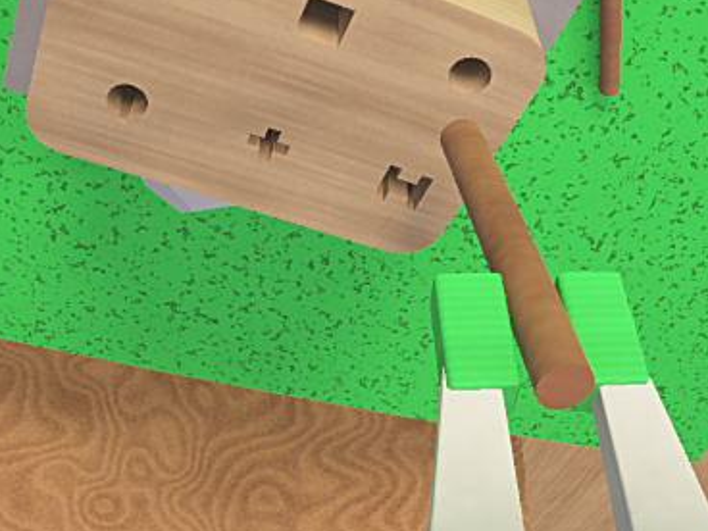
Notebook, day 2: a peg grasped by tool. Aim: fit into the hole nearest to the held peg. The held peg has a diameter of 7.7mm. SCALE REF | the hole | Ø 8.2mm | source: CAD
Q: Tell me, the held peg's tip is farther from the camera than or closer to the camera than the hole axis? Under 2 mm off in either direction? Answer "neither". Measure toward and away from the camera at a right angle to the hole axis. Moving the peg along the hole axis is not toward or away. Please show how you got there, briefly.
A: Leading end at (460, 138), hole at (470, 75)
Gap along the axis ≈ 13.1 mm
Pushed straight in, it lands at (455, 96)
Its miss has a component of 18.5 px farther from the camera
Scale that way ≈ 4.35 px/mm
Offset = 18.5 / 4.35 = 4.3 mm
Answer: farther

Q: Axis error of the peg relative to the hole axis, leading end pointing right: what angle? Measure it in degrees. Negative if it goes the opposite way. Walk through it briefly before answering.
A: Leading end at (460, 138)
50 mm back along its center line: (534, 310)
If it were straight, that would be at (487, 358)
The difference has a component of 51.7 px right
At about 7.24 px/mm, that's 51.7 / 7.24 = 7.1 mm
Its tail end leans asin(7.1 / 50) = 8° that way, so its leading end points left
Answer: -8

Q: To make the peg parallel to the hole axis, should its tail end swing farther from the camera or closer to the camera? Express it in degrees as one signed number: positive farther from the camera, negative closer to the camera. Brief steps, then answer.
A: If it were straight, the peg would be seen about 38° from end-on
It's seen about 30° from end-on
Its tail end leans 38 - 30 = 8° closer to the camera, so its leading end points farther from the camera
Answer: 8

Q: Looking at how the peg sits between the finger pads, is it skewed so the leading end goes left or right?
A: left

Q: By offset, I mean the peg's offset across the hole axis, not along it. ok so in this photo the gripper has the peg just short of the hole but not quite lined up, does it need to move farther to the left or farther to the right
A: farther to the right

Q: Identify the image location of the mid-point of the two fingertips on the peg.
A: (525, 288)

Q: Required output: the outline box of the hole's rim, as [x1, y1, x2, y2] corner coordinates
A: [448, 57, 491, 93]

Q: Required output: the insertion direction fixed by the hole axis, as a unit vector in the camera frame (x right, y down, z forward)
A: [0.06, -0.72, 0.69]

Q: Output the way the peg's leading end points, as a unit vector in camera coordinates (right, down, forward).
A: [-0.05, -0.59, 0.81]
